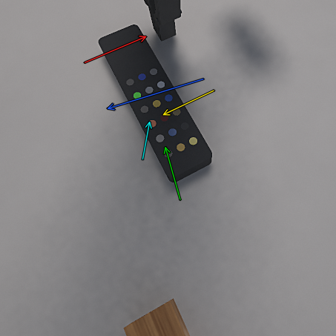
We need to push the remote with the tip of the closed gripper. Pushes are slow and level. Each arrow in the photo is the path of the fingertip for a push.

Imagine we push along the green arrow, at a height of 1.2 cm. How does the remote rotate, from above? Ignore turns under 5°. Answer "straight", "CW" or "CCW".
straight

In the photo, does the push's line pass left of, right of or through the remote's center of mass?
Through it

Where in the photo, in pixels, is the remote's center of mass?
(152, 98)

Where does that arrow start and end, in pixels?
From (180, 199) to (165, 147)
